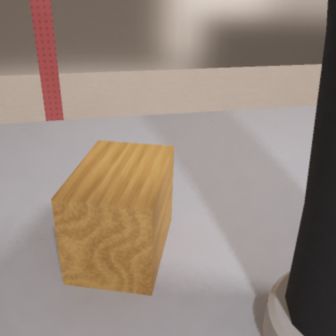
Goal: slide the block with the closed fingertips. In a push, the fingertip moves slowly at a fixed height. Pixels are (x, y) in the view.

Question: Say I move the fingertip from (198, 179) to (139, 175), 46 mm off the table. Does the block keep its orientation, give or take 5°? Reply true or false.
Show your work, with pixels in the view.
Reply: In the view, it goes mostly left.
The center of mass is at (122, 210). Projected to the push's height, it's at (121, 188).
The push's line passes above the center of mass.
Pushing left, above the center of mass, turns it counterclockwise.
Answer: false
